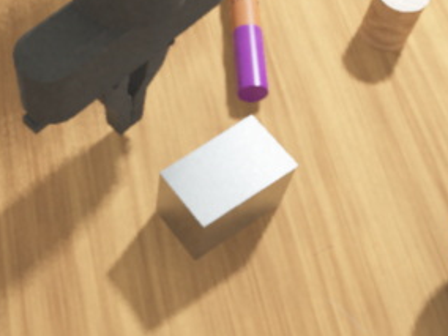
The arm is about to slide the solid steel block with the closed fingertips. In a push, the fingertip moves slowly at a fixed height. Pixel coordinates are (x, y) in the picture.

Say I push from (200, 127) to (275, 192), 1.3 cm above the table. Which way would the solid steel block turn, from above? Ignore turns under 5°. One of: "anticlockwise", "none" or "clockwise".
clockwise
